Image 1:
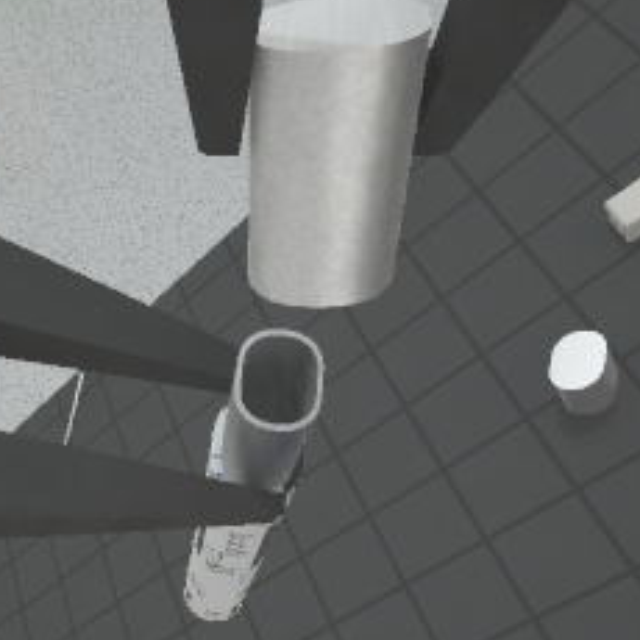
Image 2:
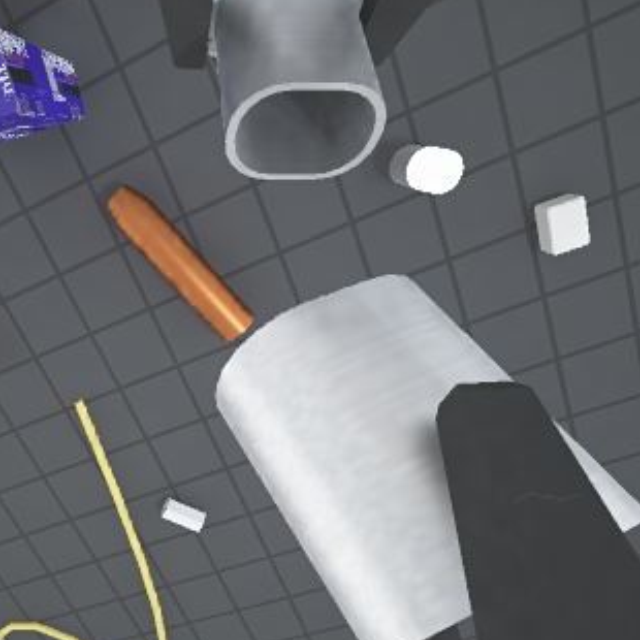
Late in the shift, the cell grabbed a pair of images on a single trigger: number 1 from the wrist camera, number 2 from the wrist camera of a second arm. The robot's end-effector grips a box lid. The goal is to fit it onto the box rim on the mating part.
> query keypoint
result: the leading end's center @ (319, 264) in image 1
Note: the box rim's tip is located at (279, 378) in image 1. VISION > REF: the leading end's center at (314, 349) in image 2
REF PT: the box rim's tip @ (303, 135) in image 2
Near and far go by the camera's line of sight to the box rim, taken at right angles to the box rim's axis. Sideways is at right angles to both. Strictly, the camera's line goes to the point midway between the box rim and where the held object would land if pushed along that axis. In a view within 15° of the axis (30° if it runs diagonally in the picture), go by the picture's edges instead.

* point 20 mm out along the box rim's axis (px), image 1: (304, 298)
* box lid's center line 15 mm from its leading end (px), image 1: (330, 130)
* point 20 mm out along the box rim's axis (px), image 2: (328, 266)
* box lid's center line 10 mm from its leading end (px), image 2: (378, 431)
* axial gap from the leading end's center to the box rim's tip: 30 mm
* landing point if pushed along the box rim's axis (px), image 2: (279, 135)
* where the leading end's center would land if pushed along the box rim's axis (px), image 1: (277, 394)
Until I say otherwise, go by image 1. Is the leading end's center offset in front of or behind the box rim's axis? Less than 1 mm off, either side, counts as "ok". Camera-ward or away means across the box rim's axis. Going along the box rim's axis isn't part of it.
in front
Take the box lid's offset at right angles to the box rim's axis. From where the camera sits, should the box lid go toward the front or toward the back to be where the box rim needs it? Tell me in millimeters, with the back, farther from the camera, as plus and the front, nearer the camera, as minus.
+3 mm
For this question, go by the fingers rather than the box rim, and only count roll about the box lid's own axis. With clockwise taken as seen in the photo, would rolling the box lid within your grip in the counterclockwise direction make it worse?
No
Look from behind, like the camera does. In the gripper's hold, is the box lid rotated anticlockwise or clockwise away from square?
It's rotated clockwise by 9 degrees.
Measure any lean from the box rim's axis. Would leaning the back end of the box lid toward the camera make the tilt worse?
No
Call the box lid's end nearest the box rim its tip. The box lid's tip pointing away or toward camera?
toward
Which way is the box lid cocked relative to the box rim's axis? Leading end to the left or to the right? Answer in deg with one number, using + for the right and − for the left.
13
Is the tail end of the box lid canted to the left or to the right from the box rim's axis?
left
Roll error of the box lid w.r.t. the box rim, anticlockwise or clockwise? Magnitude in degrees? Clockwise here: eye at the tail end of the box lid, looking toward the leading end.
1° clockwise
